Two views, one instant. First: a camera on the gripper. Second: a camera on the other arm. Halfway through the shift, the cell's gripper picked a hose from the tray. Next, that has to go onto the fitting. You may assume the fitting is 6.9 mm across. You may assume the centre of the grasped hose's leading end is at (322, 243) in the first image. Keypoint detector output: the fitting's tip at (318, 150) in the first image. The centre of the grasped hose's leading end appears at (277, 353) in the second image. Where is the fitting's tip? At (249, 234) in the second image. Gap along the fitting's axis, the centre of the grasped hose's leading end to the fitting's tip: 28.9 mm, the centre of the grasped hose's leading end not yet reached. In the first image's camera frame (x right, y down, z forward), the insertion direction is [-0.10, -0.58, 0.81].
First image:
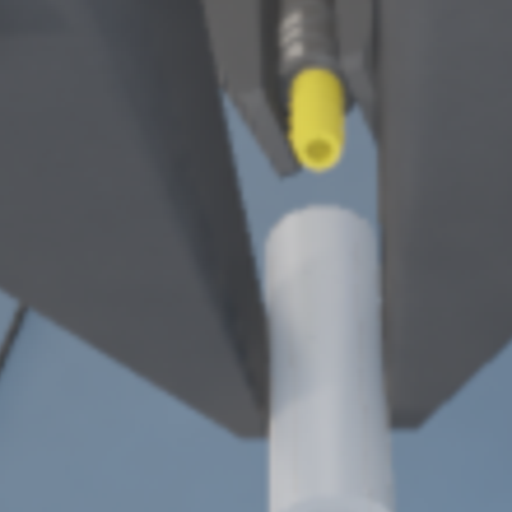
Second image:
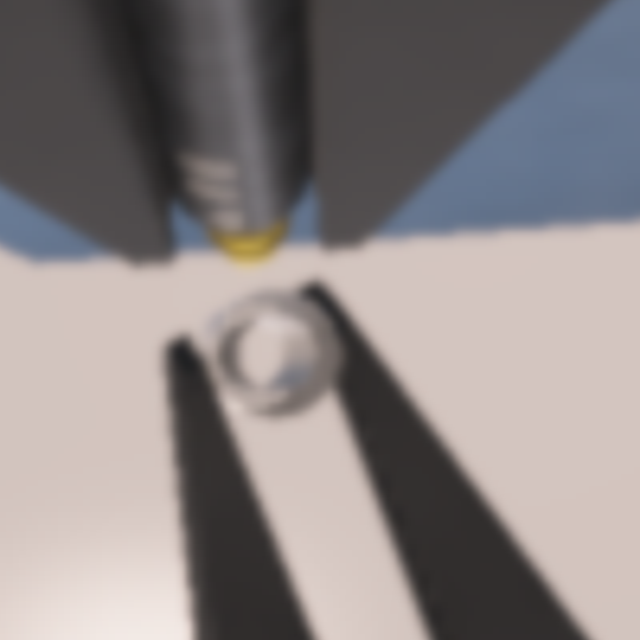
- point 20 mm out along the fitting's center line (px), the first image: (321, 228)
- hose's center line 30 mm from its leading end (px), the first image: (330, 458)
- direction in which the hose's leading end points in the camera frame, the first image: [-0.09, -0.77, 0.63]
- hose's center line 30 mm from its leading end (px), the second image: (255, 355)
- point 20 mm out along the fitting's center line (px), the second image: (259, 300)
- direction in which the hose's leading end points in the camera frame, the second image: [0.17, -0.08, -0.98]
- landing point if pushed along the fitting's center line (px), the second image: (266, 266)
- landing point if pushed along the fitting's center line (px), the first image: (318, 128)

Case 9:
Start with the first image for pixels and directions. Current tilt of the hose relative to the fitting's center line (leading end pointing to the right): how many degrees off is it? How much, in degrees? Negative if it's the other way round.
0

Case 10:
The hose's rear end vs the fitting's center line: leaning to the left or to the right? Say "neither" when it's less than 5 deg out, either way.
neither

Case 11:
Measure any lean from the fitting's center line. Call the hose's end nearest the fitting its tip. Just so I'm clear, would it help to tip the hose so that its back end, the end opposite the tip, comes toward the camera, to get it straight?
Yes

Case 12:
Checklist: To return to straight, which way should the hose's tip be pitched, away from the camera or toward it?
The tip should be pitched 15° away from the camera.

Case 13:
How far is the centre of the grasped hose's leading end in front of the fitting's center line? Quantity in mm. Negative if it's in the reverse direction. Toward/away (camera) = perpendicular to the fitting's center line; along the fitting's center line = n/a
3

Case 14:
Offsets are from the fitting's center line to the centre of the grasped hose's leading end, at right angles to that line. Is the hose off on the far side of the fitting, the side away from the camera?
No
